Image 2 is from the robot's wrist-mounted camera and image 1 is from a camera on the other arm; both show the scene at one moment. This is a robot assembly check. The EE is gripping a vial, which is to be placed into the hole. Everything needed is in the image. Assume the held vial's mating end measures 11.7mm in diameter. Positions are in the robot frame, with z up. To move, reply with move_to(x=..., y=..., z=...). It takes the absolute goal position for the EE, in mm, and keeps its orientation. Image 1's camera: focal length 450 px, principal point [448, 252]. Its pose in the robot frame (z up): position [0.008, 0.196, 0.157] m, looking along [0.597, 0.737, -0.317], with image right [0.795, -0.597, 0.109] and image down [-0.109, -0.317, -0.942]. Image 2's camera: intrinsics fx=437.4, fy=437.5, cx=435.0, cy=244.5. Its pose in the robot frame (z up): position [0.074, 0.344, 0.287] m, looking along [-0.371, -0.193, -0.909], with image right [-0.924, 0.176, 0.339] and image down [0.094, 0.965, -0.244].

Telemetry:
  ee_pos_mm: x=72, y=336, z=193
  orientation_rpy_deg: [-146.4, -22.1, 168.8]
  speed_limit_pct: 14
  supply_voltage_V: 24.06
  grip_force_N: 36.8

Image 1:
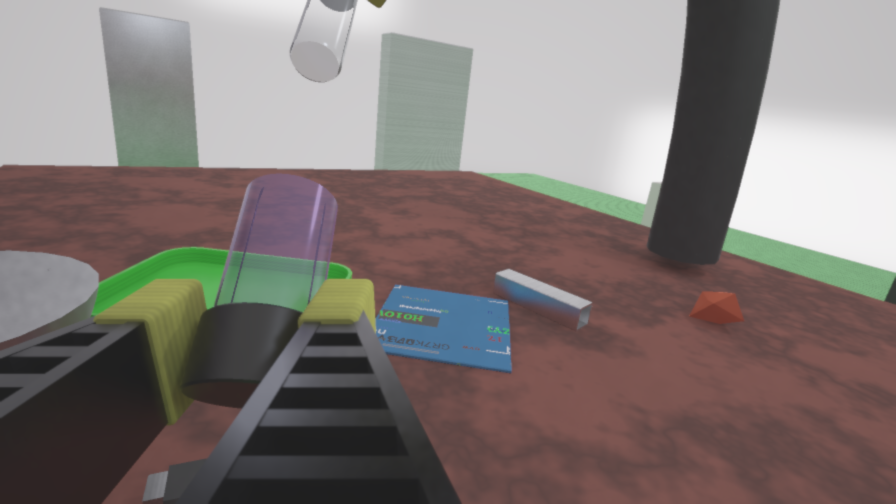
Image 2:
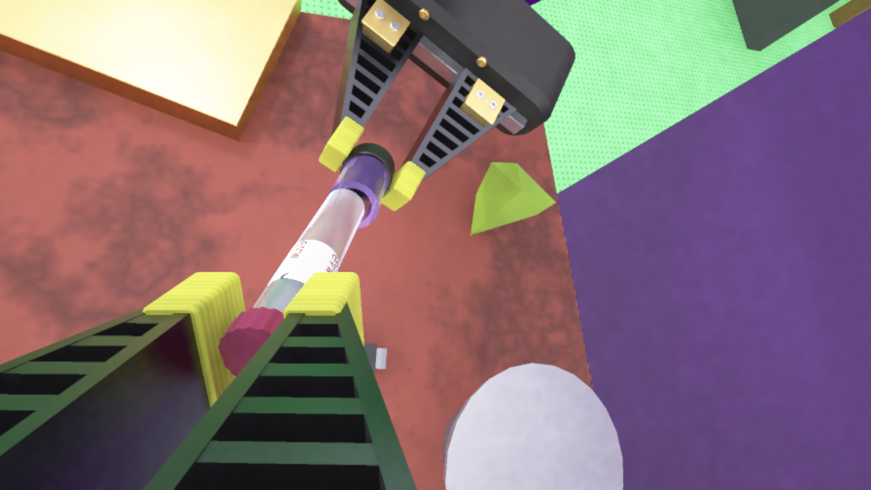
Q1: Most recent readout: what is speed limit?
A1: 14%

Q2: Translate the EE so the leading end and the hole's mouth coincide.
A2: move_to(x=64, y=326, z=163)
